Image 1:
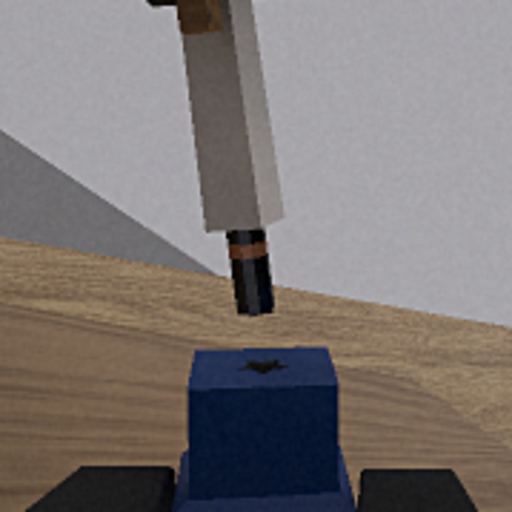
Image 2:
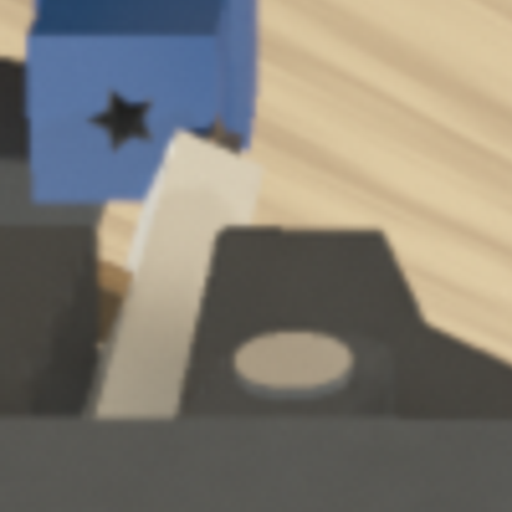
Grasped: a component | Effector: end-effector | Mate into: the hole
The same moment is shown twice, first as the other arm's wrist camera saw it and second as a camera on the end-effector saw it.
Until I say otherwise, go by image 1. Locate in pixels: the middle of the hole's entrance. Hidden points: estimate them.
(262, 366)
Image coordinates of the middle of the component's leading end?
(258, 312)
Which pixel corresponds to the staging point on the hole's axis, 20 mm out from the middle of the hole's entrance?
(261, 144)
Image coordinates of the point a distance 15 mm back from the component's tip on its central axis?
(236, 157)
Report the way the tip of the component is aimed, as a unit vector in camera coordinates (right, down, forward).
[0.10, 0.98, 0.17]
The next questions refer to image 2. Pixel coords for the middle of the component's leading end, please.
(215, 140)
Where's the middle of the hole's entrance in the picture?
(123, 120)
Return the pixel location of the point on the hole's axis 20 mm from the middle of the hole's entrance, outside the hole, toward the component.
(78, 274)
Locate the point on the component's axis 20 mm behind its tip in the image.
(183, 262)
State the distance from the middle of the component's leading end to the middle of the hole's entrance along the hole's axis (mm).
3.5
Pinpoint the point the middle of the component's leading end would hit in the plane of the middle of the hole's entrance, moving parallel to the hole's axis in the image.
(220, 116)
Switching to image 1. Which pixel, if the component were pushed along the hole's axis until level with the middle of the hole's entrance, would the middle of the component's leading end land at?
(258, 347)
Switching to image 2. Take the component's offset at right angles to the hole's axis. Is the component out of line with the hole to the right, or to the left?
right
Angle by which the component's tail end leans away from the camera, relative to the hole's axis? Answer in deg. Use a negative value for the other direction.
-7
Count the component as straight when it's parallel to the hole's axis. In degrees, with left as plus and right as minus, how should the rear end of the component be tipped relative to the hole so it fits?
-2°
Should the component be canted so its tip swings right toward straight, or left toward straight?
Left
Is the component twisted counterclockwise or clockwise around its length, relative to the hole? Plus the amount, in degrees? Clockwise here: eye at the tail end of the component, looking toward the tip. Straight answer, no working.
24 deg clockwise
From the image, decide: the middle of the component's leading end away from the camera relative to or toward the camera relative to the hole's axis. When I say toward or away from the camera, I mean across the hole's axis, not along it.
toward
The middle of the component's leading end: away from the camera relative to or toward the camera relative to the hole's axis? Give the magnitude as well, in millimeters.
1.8 mm toward
